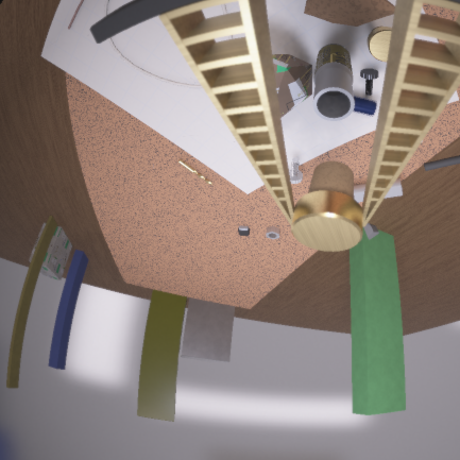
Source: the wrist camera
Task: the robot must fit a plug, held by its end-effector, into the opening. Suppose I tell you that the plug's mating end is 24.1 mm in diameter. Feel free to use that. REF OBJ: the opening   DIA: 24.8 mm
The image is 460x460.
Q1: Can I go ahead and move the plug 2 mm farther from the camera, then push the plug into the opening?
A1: No. That move goes the wrong way. Swing the plug's rear end 5 degrees right, pivoting on its leading end. Shift the plug 2 mm closer to the camera. Then slide it straight in.
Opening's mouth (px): (333, 104)
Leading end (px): (333, 175)
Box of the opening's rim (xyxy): [316, 90, 350, 118]
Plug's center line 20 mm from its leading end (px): (330, 203)
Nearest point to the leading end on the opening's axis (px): (333, 173)
